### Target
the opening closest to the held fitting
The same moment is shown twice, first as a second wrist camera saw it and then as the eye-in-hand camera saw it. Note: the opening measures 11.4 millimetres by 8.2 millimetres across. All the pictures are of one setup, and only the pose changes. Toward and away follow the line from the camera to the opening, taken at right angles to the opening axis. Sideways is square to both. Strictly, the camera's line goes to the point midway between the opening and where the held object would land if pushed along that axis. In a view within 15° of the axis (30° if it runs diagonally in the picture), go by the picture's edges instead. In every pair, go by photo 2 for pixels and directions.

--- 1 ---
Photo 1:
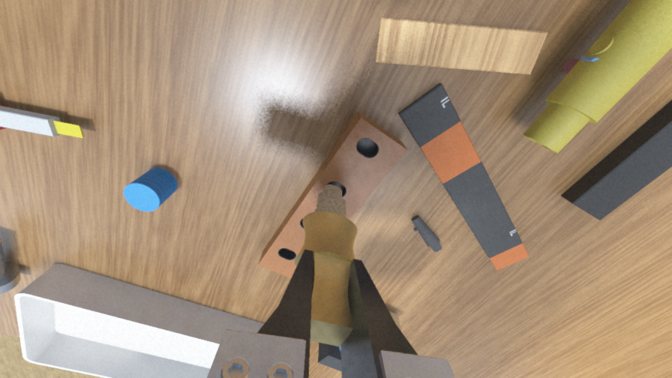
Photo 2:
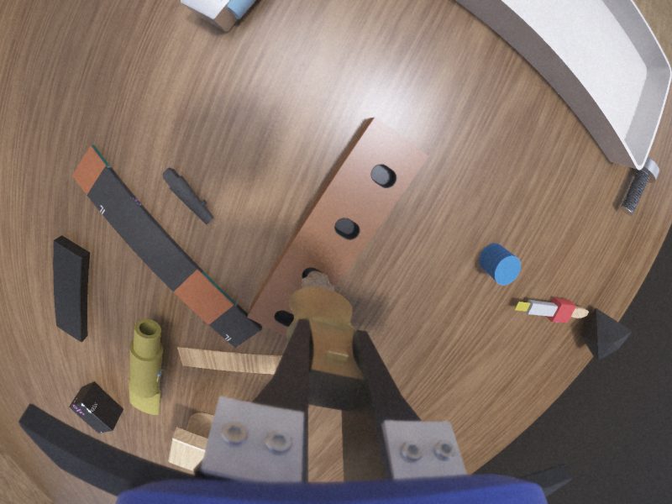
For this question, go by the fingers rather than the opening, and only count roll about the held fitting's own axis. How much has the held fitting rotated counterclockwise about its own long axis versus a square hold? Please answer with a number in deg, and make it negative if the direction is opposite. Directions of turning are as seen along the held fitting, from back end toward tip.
-5

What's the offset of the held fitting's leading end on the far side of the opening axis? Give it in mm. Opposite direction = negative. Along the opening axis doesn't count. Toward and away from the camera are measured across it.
0.1
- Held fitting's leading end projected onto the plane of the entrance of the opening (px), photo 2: (317, 277)
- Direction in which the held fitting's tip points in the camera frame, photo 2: [-0.10, -0.32, 0.94]

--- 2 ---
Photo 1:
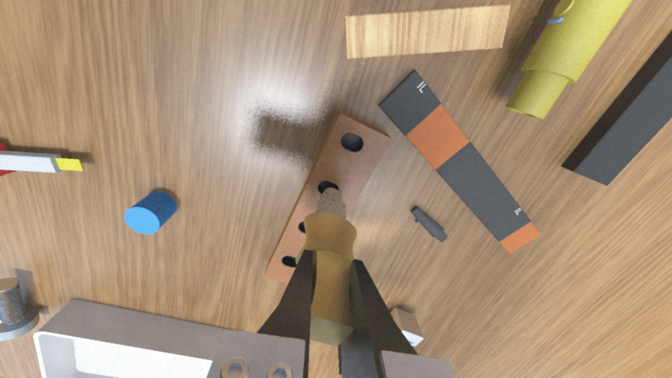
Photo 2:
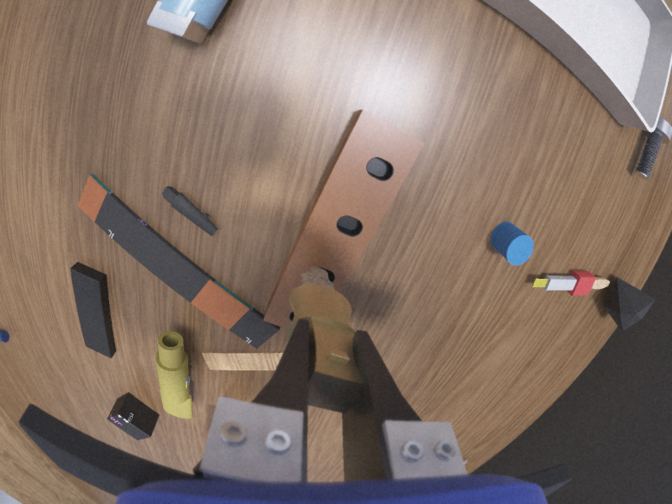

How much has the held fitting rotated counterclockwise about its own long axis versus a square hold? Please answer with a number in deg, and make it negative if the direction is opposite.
-11

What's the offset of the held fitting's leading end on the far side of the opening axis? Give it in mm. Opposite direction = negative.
-2.2
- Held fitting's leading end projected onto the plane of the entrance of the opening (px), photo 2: (317, 272)
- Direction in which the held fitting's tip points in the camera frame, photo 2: [-0.10, -0.36, 0.93]

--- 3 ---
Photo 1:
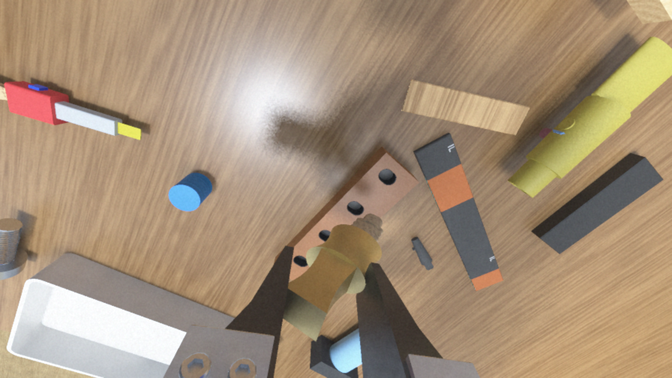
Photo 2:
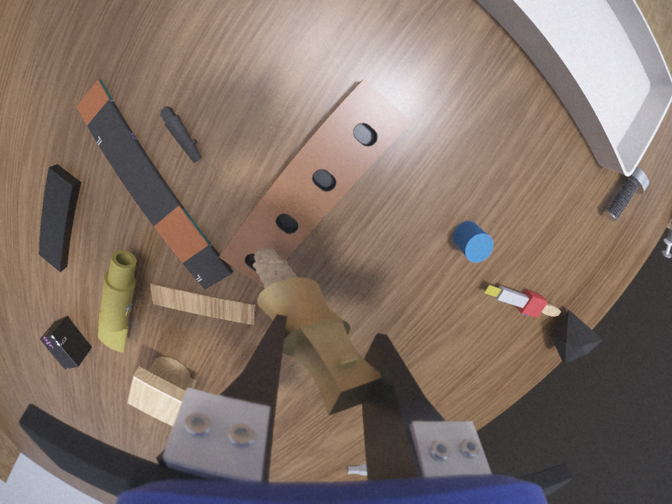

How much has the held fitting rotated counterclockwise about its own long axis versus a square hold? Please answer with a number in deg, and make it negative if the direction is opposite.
0

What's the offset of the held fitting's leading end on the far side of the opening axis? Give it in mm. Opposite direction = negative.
7.8
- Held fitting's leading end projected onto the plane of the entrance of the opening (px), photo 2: (272, 234)
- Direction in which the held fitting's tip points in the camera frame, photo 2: [-0.49, -0.52, 0.70]

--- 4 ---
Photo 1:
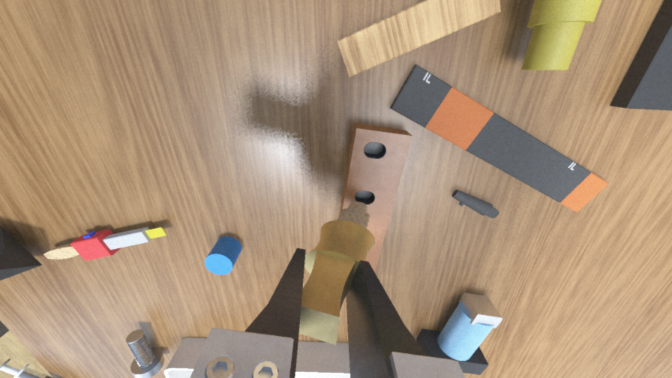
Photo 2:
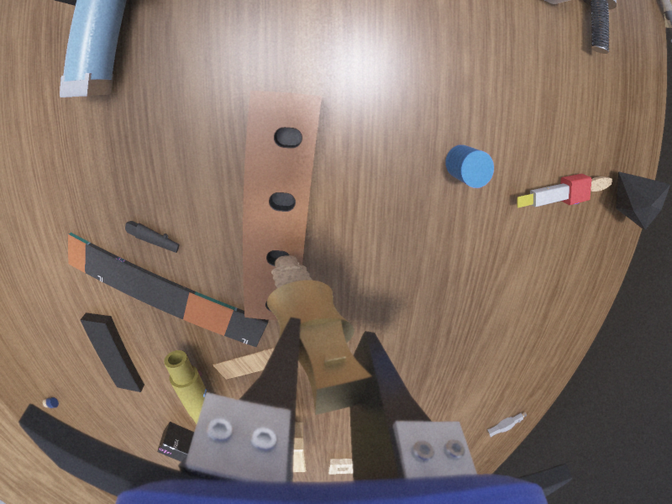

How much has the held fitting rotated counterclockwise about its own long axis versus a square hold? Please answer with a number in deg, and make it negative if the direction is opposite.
12

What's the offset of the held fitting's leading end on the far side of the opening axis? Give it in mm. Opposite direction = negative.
-3.0
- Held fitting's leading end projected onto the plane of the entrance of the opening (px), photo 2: (287, 254)
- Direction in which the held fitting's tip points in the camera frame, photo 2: [-0.33, -0.45, 0.83]

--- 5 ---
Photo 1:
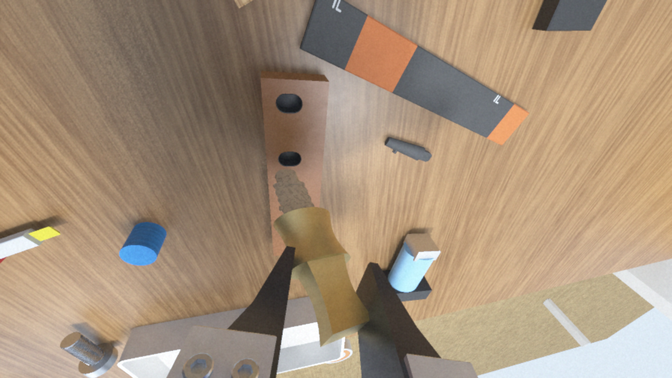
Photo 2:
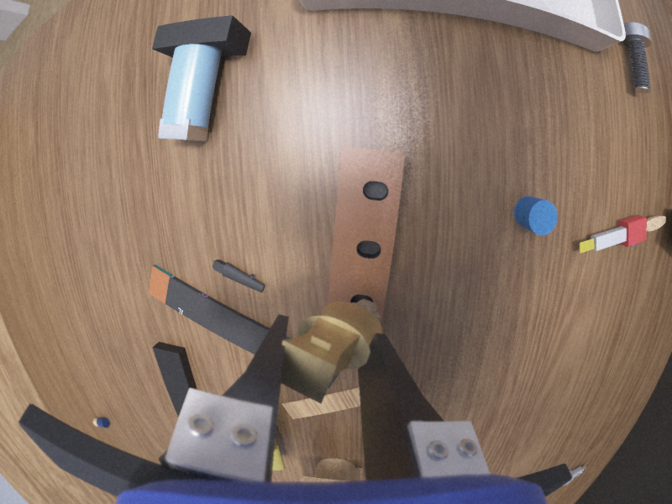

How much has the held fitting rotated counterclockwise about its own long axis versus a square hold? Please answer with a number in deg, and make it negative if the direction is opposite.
-4

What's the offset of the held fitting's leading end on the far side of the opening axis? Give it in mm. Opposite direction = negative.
-2.7
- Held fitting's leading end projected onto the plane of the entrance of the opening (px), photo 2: (368, 298)
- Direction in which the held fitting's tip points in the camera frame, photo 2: [0.32, -0.06, 0.95]

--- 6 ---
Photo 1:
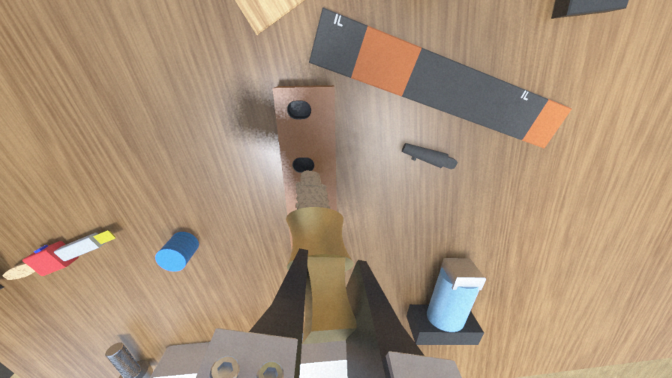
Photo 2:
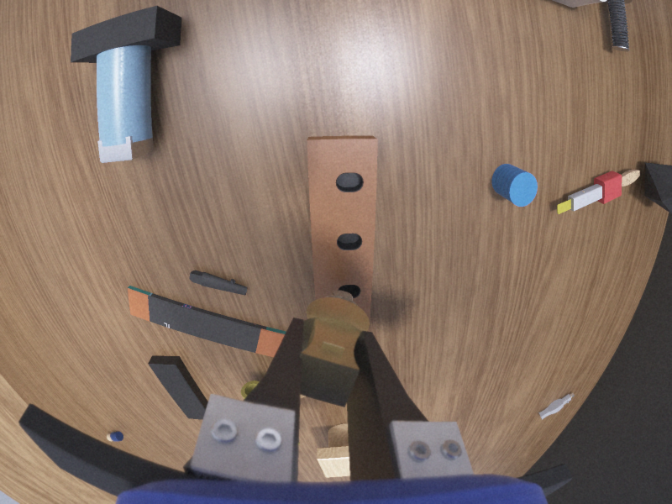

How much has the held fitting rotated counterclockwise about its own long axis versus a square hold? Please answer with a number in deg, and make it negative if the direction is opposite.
-2

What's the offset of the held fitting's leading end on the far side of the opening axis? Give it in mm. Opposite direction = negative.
-3.2
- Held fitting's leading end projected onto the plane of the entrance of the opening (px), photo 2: (341, 287)
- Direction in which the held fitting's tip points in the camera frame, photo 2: [0.08, -0.14, 0.99]
